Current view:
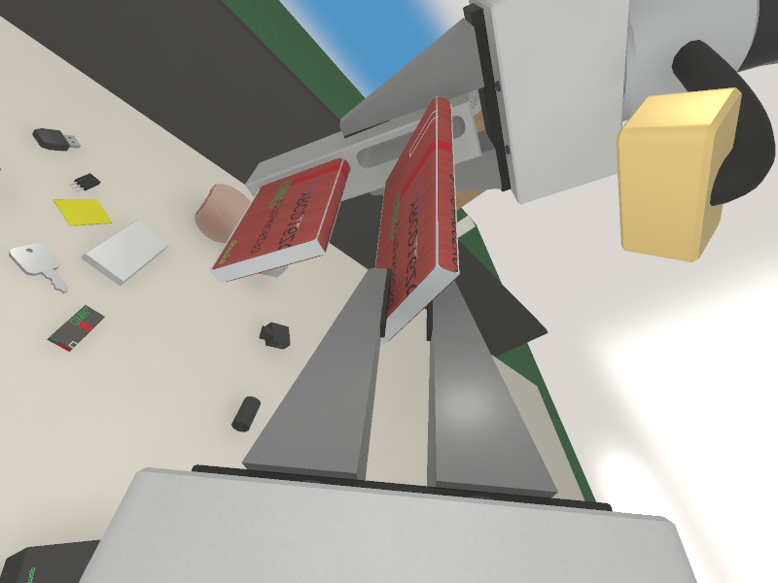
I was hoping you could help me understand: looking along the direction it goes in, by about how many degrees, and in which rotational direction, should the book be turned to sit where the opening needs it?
43° clockwise

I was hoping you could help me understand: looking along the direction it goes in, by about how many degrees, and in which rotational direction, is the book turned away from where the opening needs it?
43° counterclockwise

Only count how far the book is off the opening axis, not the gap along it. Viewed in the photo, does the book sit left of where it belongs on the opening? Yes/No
No

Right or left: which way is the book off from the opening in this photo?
It's off to the right.

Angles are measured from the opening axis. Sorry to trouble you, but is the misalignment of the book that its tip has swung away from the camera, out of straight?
No

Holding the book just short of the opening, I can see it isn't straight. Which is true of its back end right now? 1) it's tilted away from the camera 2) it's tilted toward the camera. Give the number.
1

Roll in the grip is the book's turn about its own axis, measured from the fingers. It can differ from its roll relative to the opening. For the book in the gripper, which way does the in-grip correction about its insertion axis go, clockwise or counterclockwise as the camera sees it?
counterclockwise
